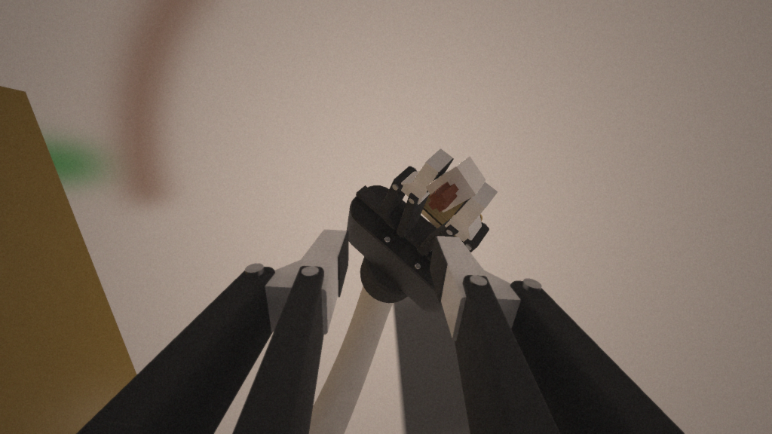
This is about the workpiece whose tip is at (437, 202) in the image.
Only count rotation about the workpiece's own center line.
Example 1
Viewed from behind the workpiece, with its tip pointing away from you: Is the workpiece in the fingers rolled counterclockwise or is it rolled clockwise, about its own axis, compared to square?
counterclockwise

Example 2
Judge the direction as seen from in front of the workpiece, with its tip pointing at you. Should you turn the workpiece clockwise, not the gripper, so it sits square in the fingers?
no

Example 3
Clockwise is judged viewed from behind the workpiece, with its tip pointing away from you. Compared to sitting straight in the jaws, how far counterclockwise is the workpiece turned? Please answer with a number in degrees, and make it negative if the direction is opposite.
19

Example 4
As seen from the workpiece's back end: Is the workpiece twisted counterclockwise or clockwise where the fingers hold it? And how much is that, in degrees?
19 degrees counterclockwise
